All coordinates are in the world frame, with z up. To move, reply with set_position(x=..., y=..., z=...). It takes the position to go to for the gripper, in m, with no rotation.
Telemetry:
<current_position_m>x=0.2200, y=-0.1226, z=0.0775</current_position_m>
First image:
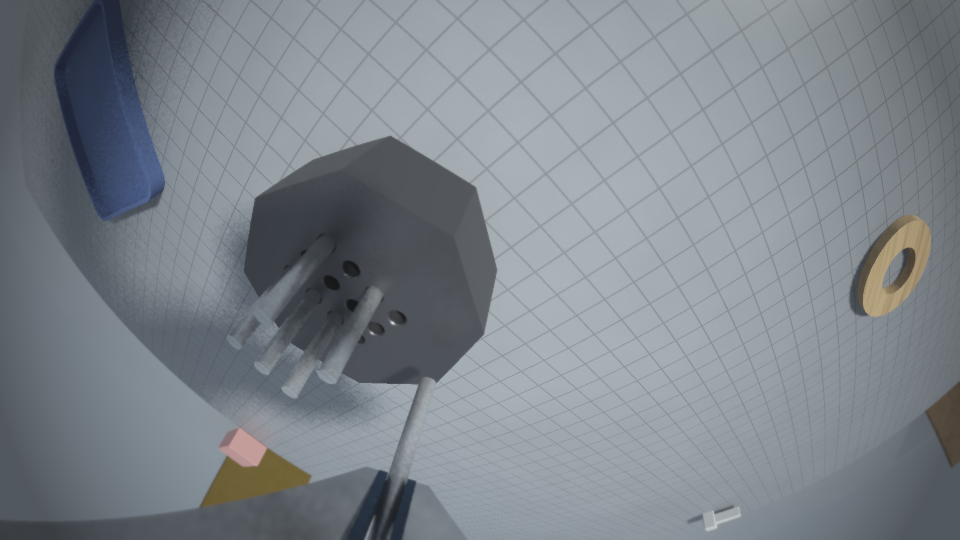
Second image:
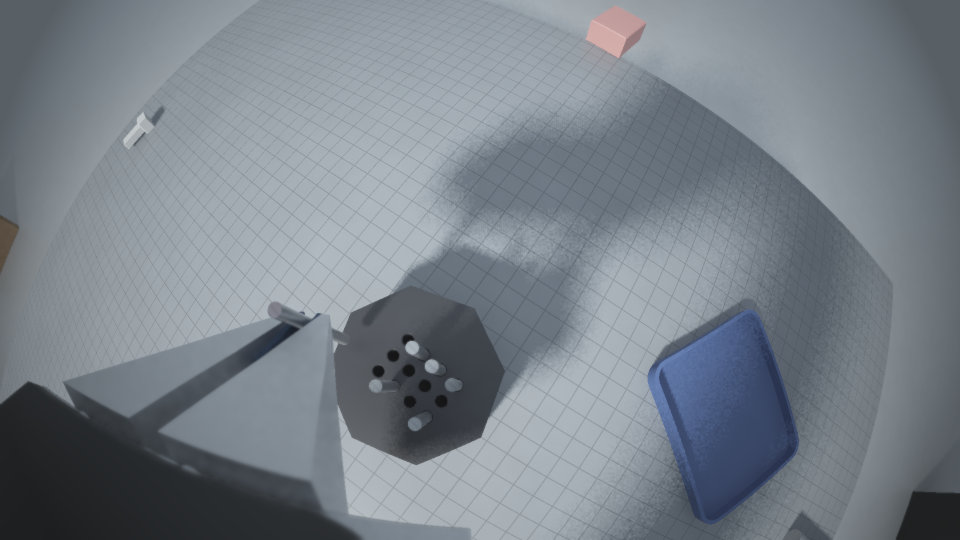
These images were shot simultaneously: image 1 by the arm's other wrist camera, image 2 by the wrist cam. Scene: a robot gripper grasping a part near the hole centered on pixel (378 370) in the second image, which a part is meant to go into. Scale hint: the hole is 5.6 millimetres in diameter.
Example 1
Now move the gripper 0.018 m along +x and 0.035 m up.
set_position(x=0.2380, y=-0.1226, z=0.1125)
